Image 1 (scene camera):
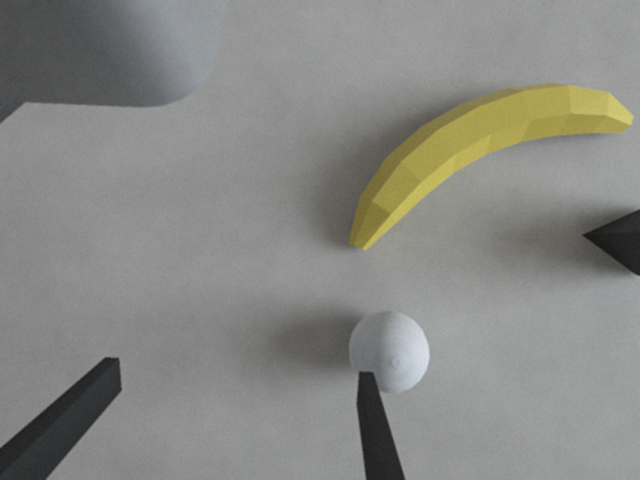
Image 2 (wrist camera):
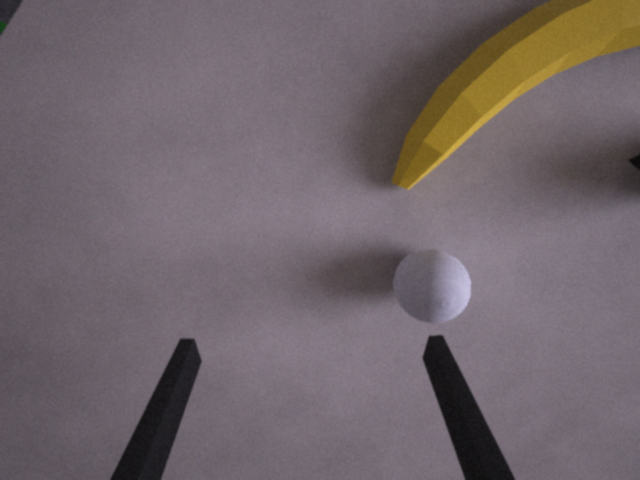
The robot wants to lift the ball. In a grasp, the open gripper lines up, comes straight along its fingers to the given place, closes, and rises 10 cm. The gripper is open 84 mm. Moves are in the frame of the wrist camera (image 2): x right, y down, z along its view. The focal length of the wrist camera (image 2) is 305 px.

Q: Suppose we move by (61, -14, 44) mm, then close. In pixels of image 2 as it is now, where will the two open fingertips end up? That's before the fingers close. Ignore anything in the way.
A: (352, 291) and (514, 290)

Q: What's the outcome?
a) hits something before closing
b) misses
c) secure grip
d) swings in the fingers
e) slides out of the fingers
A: c

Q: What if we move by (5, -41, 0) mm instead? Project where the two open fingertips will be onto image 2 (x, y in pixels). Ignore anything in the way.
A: (212, 237) and (438, 236)

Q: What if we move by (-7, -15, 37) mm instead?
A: (215, 292) and (386, 290)

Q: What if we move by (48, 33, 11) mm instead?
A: (328, 421) and (532, 417)

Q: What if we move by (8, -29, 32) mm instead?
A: (242, 264) and (418, 263)

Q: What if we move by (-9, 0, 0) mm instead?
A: (175, 350) and (402, 347)

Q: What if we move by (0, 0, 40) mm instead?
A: (230, 321) and (397, 319)

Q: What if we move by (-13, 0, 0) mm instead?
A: (161, 350) and (389, 347)
